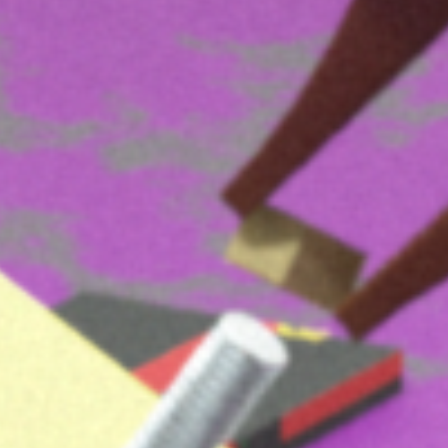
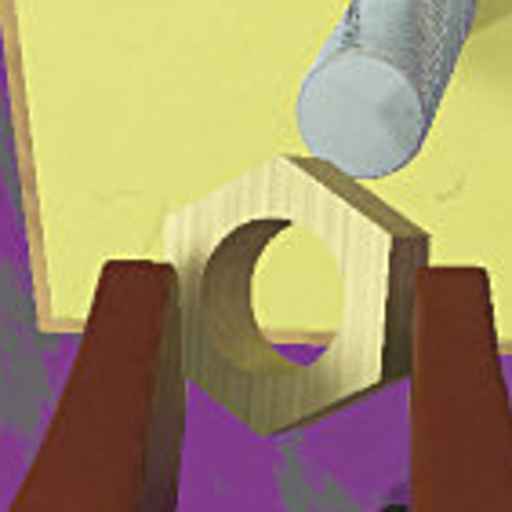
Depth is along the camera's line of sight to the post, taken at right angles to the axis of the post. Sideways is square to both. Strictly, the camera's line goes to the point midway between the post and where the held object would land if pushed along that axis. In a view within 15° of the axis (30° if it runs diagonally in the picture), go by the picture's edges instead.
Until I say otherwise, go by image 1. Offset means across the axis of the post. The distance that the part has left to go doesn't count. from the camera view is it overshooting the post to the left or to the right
to the left
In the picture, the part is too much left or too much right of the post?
Too much left
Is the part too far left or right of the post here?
left
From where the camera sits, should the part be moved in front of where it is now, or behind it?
behind
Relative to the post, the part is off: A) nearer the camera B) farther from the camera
A
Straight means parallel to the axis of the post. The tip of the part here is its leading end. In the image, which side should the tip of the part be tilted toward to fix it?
Left
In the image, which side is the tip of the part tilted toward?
Right
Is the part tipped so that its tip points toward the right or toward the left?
Its tip points toward the right.
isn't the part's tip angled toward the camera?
yes
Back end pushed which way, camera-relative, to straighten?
Toward the camera.
